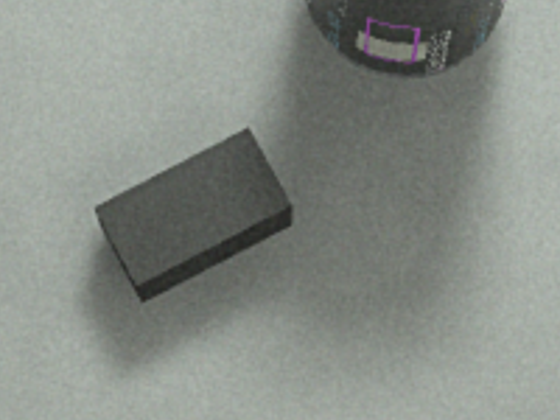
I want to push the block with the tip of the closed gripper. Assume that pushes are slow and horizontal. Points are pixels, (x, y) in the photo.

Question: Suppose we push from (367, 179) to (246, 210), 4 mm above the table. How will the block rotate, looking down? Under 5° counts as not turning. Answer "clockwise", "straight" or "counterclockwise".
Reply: straight
